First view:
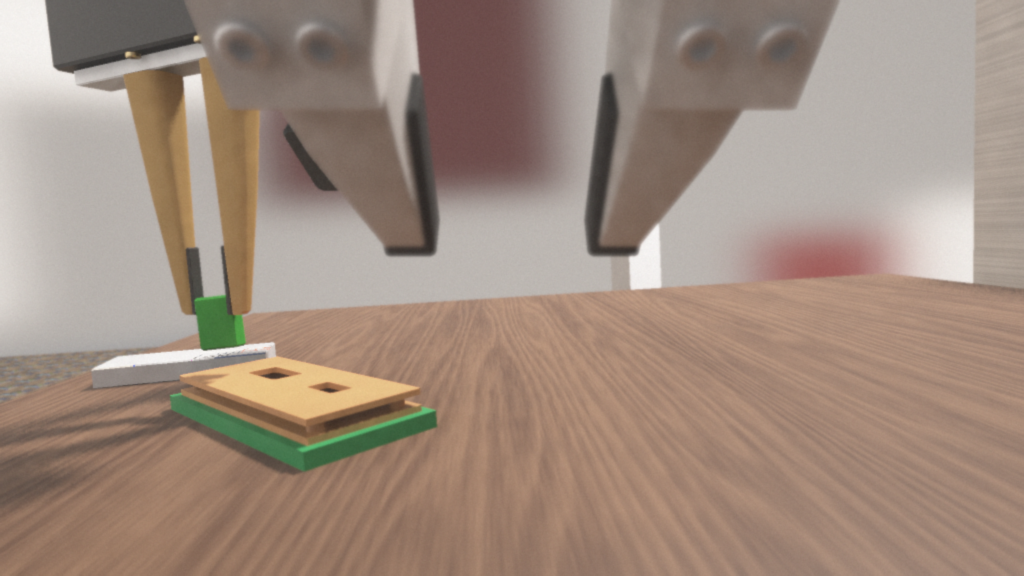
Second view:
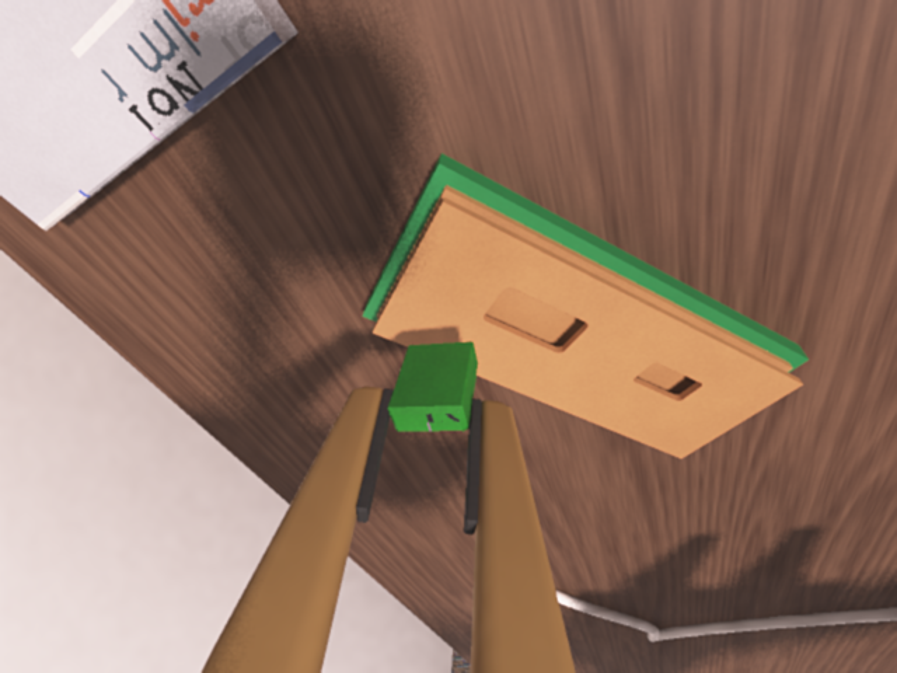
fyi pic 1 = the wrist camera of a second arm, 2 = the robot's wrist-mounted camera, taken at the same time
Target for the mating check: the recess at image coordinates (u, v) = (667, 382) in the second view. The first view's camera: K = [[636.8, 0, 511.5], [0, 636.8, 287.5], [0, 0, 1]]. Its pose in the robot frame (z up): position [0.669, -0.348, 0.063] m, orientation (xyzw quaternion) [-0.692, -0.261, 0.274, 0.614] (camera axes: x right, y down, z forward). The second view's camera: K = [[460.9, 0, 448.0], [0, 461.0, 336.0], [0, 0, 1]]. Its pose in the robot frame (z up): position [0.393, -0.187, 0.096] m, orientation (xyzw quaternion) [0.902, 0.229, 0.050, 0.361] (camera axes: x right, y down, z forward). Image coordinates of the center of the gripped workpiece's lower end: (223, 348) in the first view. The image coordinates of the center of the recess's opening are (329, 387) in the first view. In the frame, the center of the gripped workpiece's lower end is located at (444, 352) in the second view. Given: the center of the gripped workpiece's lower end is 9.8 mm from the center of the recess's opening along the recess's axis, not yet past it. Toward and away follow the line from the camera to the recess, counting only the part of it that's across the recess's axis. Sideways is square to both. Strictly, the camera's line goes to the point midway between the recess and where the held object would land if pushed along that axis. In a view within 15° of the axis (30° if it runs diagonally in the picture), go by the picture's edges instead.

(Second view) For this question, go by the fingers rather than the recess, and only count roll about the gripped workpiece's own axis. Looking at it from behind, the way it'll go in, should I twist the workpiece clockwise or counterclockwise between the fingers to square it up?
clockwise

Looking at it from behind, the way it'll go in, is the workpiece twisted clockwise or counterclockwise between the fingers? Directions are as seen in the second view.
counterclockwise

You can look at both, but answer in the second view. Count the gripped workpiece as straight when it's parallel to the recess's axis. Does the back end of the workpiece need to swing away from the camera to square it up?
Yes
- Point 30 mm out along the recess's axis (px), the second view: (707, 490)

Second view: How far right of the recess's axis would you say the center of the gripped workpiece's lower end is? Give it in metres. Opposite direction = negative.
-0.0504
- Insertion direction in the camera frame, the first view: [0.06, 0.99, 0.09]

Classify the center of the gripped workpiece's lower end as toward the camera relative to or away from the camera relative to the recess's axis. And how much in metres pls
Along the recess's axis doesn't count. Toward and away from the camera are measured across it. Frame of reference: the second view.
Toward, 0.0305 m

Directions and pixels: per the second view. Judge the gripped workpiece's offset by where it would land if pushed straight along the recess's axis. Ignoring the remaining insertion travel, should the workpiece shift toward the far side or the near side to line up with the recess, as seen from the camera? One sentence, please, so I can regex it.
It should shift toward the far side.
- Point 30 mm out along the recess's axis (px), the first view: (321, 297)

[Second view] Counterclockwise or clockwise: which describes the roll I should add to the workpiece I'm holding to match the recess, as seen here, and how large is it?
Clockwise, 39°.
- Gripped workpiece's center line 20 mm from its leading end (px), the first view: (217, 296)
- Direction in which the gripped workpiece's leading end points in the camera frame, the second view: [0.15, -0.63, 0.76]
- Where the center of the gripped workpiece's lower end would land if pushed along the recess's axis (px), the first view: (226, 373)

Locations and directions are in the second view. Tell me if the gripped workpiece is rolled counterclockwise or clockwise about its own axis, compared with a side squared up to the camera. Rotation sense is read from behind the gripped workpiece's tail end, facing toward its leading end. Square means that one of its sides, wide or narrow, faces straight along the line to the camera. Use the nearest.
Counterclockwise
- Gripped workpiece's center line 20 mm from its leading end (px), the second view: (427, 421)
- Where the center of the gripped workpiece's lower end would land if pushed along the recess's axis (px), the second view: (447, 323)

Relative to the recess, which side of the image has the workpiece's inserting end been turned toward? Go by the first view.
Right

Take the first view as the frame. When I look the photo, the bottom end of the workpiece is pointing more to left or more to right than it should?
right
